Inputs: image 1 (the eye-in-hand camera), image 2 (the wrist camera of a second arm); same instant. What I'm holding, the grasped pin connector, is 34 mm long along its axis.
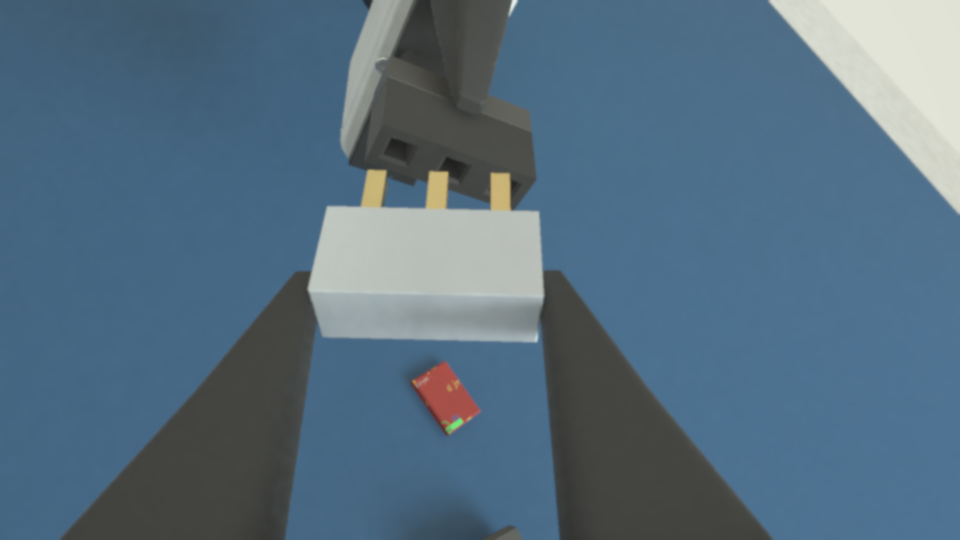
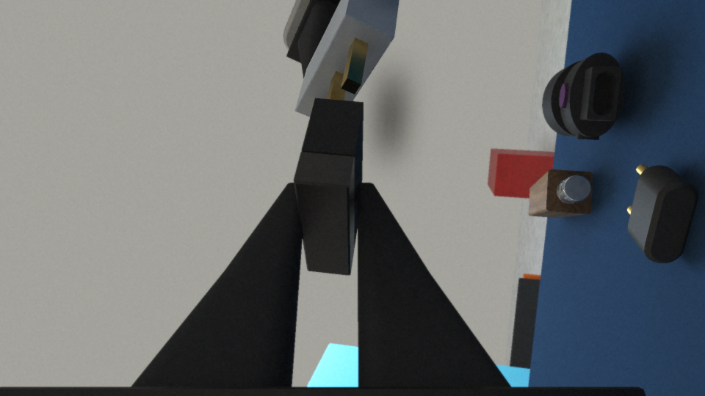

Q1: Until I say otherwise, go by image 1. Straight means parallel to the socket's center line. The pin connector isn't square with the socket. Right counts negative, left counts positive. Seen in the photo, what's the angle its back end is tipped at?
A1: 2°
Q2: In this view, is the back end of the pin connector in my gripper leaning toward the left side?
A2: Yes
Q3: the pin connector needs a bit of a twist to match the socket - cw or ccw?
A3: cw
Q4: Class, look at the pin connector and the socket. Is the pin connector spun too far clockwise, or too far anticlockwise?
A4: anticlockwise
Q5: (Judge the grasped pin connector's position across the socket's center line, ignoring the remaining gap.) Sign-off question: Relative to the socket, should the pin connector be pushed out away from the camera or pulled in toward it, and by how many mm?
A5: Out away from the camera, 4.9 mm
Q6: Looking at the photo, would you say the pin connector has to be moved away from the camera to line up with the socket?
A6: Yes
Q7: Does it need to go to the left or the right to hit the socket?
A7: right
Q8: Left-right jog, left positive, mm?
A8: -2.7 mm
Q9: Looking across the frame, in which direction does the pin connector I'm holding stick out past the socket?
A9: To the left.
